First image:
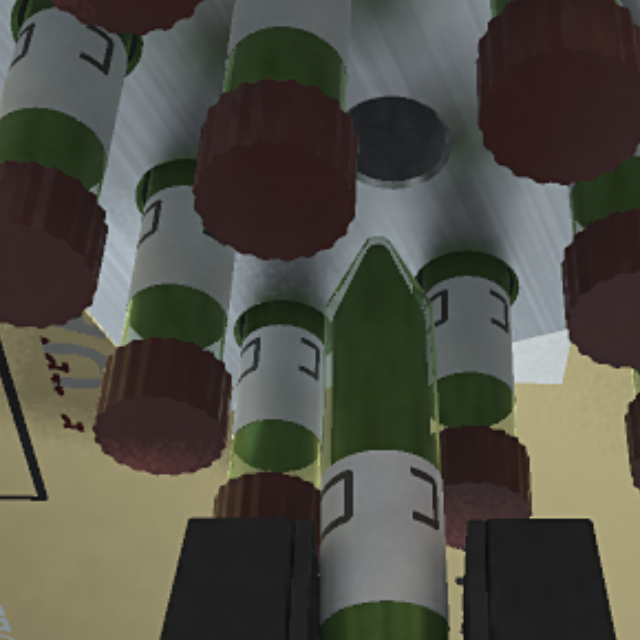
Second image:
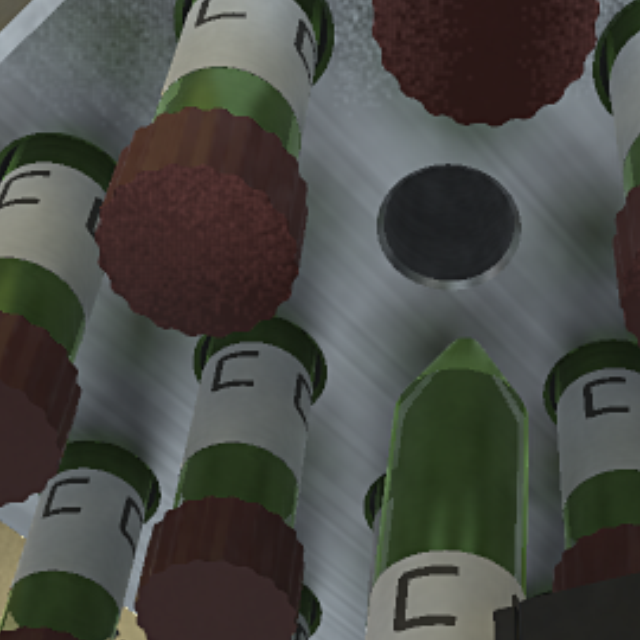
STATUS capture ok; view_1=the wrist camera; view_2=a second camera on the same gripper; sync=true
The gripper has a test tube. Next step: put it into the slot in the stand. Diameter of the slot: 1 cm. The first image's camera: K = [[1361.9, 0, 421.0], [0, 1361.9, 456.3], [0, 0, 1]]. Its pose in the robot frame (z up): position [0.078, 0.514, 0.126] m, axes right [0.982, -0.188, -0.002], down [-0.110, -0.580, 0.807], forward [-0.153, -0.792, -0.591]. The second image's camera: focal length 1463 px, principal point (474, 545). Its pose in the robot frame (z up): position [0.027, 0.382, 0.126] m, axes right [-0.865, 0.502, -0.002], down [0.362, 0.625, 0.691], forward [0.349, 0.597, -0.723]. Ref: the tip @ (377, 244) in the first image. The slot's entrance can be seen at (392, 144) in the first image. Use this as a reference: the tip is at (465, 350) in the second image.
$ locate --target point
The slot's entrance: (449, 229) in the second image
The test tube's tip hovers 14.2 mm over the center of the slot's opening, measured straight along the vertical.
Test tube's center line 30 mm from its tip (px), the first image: (383, 545)
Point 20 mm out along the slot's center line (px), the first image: (388, 306)
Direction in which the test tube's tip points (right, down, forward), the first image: [-0.03, -0.81, 0.58]
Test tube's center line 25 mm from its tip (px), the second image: (447, 610)
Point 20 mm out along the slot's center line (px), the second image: (444, 390)
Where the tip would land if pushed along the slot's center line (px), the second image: (466, 239)
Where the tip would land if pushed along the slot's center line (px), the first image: (380, 133)
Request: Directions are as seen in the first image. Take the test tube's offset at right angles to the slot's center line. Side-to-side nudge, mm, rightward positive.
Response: 1.0 mm
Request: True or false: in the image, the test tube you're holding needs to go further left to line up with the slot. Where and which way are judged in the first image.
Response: False
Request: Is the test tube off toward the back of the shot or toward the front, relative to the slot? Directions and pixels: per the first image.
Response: Toward the front
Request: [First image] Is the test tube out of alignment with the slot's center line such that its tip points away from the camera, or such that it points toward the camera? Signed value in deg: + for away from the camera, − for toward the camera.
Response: 0
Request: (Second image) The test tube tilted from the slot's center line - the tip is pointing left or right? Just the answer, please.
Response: Right
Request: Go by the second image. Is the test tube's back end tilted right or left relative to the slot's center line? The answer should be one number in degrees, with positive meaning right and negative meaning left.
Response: -2
